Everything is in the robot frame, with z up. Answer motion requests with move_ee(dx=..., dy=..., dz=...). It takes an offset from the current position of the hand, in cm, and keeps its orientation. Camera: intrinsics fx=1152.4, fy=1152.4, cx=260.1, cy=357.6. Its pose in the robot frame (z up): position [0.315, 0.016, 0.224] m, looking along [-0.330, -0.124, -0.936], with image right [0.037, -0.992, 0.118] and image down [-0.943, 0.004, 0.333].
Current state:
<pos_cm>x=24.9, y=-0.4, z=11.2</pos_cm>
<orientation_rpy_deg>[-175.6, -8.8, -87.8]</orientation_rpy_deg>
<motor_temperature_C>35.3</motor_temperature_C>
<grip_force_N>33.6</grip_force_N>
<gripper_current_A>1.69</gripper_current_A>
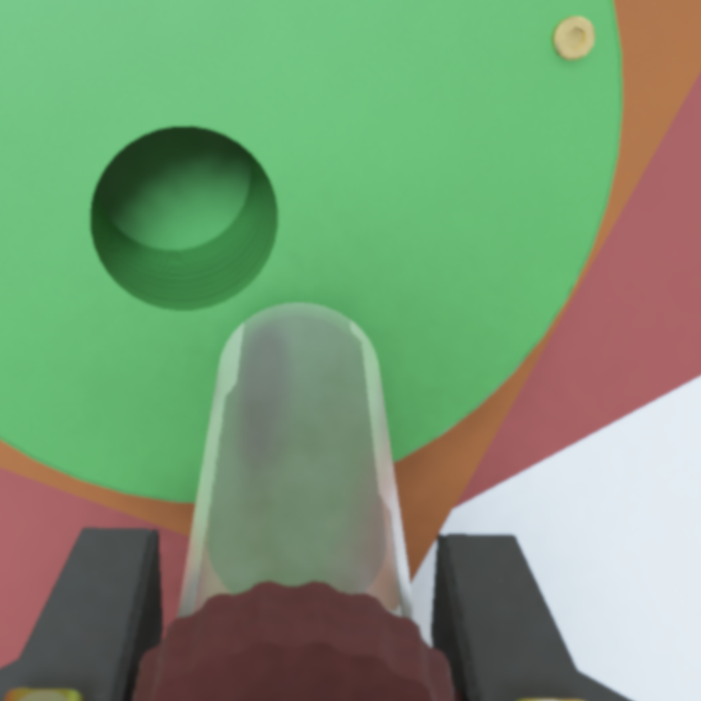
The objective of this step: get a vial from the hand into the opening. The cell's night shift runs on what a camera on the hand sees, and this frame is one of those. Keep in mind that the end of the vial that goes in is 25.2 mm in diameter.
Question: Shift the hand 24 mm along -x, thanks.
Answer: move_ee(dx=-2.4, dy=0.0, dz=0.0)

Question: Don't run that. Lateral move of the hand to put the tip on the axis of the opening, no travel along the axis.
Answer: move_ee(dx=2.4, dy=1.8, dz=0.0)
